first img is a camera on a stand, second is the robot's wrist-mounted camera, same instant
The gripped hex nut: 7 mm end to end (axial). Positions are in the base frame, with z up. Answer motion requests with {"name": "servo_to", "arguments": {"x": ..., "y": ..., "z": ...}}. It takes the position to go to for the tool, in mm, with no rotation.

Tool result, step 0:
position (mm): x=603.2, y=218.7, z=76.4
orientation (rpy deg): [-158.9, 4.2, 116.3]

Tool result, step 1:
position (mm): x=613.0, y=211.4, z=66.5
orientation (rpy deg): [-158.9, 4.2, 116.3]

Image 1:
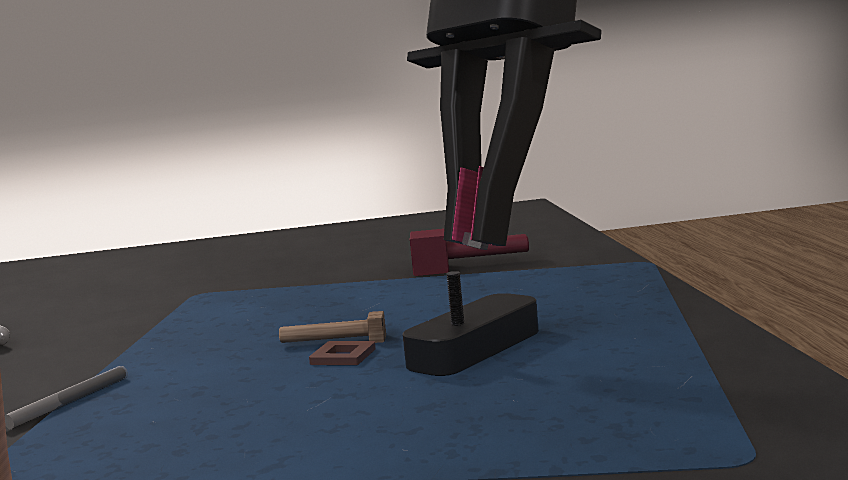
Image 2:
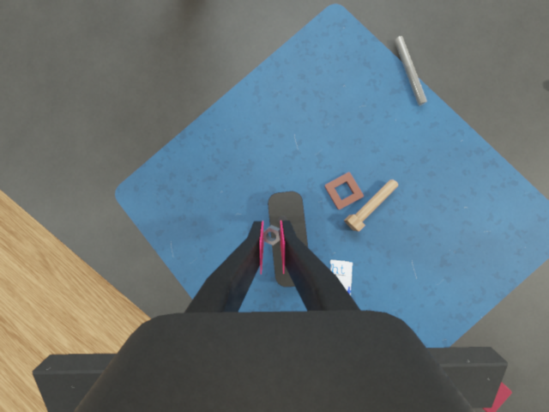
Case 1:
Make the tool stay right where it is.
{"name": "servo_to", "arguments": {"x": 613.0, "y": 211.4, "z": 66.5}}
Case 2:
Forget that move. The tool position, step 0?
x=603.2, y=218.7, z=76.4
